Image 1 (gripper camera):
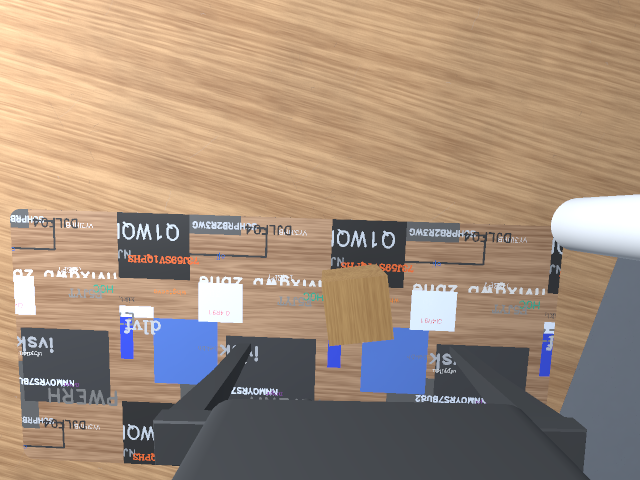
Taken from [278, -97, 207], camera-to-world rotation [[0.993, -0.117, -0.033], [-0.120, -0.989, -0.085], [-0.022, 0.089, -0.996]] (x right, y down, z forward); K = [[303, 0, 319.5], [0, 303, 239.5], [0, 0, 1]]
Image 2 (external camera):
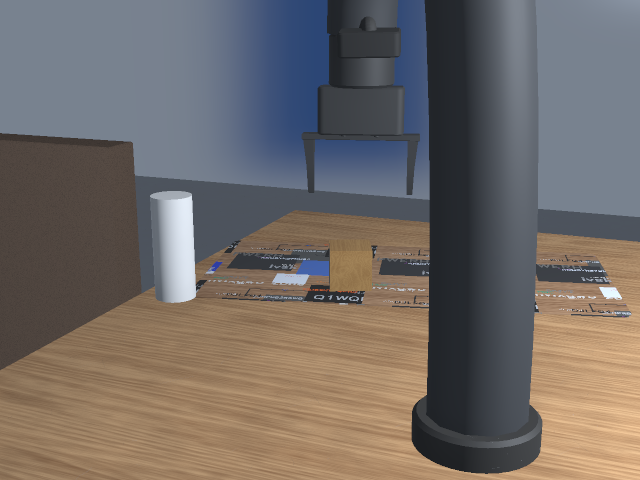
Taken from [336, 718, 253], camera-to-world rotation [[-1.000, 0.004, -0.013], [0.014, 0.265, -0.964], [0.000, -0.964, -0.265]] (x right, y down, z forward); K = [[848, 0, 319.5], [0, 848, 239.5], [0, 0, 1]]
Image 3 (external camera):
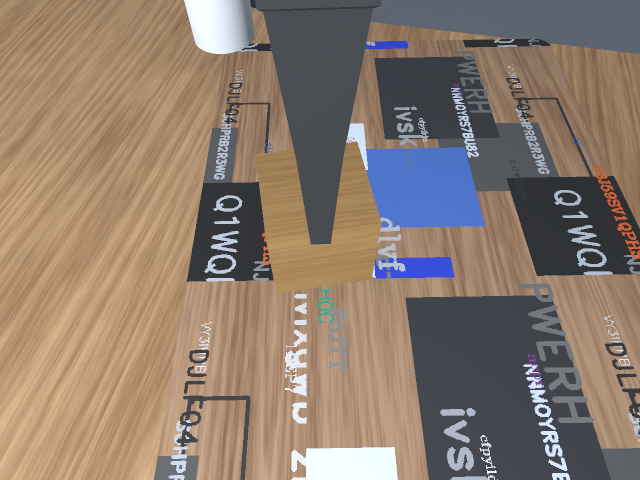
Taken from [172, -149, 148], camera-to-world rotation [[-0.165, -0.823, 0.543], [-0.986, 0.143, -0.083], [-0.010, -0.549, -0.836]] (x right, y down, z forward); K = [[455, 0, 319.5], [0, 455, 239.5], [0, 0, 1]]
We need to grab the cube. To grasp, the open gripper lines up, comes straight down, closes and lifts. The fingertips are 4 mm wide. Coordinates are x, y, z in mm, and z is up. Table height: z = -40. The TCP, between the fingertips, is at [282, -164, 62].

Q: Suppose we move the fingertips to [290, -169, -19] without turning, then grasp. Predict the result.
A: It's held firmly, and lifts cleanly.
